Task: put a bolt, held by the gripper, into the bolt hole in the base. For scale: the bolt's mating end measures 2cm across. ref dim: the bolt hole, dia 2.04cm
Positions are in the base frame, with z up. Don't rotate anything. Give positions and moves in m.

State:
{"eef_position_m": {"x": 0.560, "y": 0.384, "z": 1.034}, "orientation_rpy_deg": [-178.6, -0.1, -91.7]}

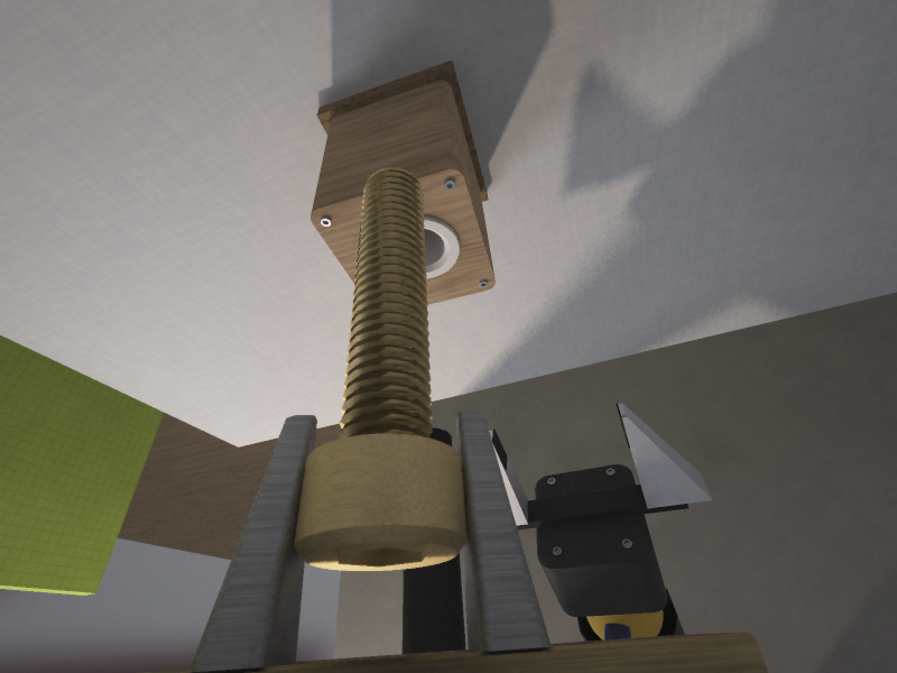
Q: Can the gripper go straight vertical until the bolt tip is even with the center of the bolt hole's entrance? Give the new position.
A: {"x": 0.560, "y": 0.384, "z": 1.027}
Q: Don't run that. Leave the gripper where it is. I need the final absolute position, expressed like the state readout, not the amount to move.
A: {"x": 0.560, "y": 0.384, "z": 1.034}
